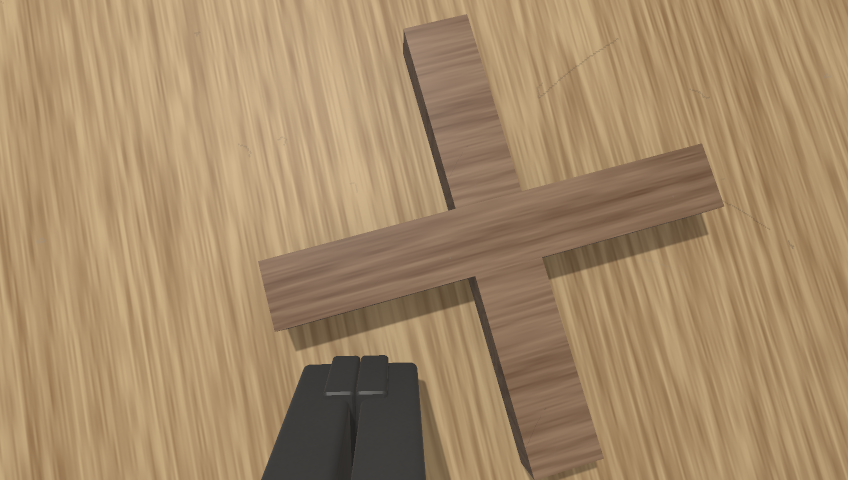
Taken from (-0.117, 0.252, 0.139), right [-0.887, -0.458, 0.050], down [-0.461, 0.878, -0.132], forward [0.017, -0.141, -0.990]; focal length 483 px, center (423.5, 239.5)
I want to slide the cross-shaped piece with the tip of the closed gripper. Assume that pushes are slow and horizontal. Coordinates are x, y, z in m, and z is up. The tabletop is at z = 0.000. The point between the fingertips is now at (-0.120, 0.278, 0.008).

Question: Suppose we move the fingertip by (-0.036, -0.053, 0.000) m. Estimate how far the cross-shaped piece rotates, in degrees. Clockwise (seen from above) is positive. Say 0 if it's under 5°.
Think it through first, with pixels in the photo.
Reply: The push goes from (361, 397) to (570, 279).
In the photo, it goes mostly right.
The center of mass is at (493, 236).
The push's line passes below the center of mass.
Pushing right, below the center of mass, turns it counterclockwise.
Answer: -27
